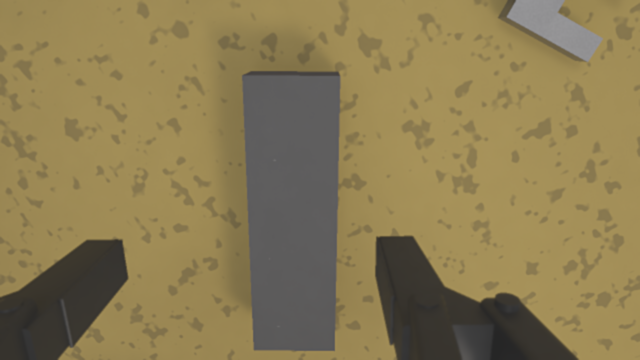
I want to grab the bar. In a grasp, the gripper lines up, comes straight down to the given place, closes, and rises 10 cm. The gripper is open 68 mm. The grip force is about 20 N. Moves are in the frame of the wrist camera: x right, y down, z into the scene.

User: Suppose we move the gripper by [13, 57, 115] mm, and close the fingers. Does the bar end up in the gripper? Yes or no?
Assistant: Yes

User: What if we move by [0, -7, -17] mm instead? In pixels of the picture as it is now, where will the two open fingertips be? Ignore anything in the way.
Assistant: [94, 241] and [384, 238]

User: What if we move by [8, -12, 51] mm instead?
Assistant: [202, 204] and [379, 202]

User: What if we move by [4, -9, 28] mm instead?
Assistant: [173, 218] and [377, 216]
